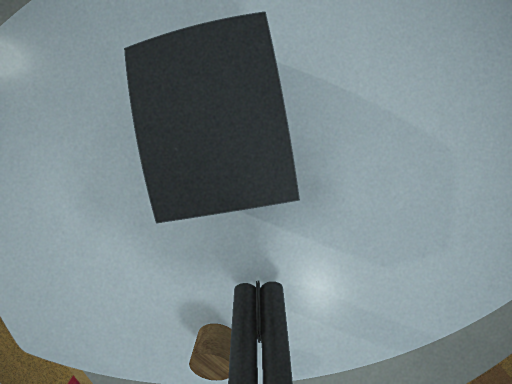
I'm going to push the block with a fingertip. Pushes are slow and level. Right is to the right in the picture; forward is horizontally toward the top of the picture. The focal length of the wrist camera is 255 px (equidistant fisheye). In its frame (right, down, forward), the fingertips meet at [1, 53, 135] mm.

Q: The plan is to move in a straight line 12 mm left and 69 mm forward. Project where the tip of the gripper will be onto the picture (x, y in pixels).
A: [232, 162]

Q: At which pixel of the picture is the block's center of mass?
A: [218, 120]

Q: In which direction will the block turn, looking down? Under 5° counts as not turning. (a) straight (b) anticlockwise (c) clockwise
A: a
